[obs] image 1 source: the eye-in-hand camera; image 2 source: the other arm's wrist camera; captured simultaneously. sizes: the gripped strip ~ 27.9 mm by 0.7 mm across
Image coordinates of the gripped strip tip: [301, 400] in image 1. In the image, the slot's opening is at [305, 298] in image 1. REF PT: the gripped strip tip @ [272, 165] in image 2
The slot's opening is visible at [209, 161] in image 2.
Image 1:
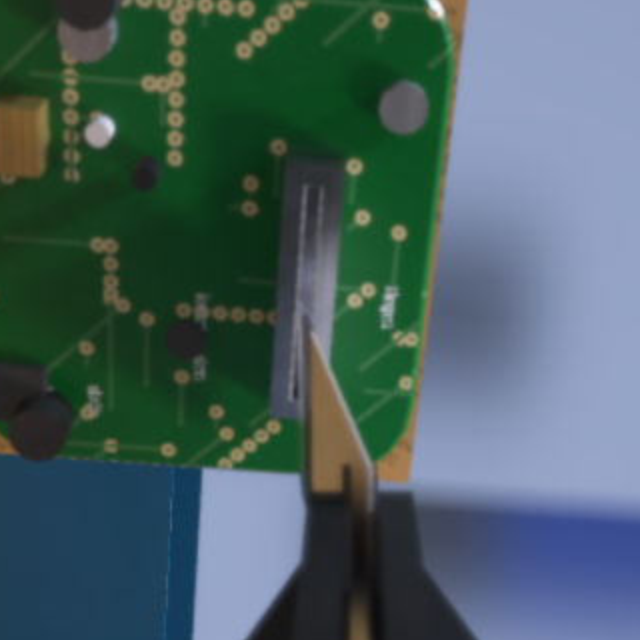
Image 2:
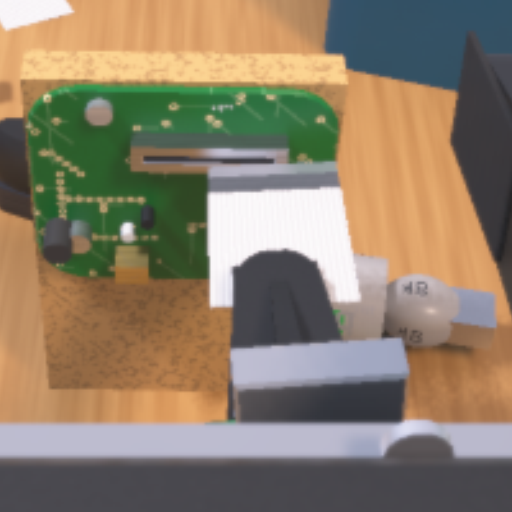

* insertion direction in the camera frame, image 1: [0.00, -0.49, 0.87]
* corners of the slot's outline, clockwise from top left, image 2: [143, 157], [274, 159], [274, 165], [143, 162]

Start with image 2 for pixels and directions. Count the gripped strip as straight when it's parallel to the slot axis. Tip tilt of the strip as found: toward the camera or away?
As found, the tip is tilted 10° away from the camera.

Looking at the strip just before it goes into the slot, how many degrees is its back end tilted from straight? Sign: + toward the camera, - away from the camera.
+10°
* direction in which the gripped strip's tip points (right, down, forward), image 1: [-0.18, -0.49, 0.85]
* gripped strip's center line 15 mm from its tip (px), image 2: [275, 205]
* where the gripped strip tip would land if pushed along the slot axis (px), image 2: [271, 160]
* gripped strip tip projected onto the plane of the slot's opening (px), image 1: [301, 395]

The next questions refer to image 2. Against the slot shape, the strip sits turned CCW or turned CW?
CCW

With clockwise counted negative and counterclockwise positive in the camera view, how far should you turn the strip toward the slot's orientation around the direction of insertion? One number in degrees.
-5°
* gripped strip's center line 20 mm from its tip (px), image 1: [326, 469]
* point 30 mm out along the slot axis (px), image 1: [299, 394]
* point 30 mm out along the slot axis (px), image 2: [210, 263]
